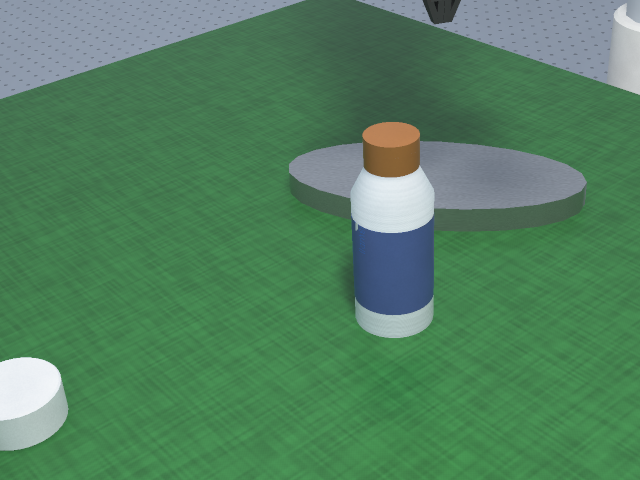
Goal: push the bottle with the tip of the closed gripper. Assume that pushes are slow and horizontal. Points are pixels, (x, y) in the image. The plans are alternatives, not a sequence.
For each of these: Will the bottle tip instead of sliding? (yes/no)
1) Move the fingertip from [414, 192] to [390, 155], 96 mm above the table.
yes
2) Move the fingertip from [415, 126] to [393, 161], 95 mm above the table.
yes
